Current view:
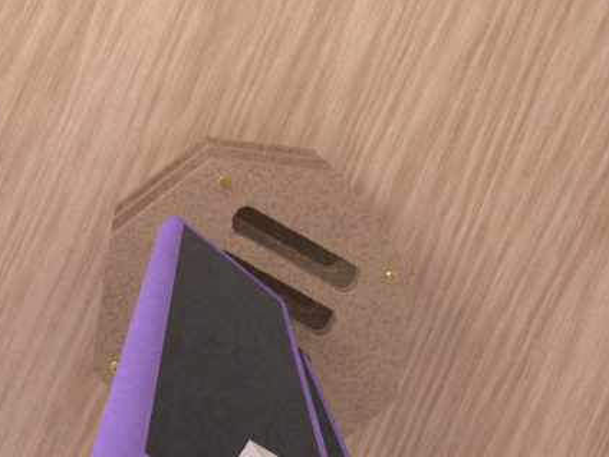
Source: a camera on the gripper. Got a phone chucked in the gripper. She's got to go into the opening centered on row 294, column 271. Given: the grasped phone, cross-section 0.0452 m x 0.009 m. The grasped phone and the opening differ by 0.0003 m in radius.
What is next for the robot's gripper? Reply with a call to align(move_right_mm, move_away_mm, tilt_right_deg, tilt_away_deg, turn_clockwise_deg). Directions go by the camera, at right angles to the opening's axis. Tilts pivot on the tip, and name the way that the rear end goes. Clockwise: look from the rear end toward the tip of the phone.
align(12.0, 17.8, 3, 5, -9)
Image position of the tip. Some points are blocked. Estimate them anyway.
x=222, y=269
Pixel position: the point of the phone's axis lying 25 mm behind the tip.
x=223, y=297
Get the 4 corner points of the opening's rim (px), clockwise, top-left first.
x=217, y=246, x=339, y=314, x=324, y=341, x=201, y=273
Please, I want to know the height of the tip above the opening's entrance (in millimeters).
13.2
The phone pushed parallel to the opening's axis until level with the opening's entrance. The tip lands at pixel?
x=218, y=254
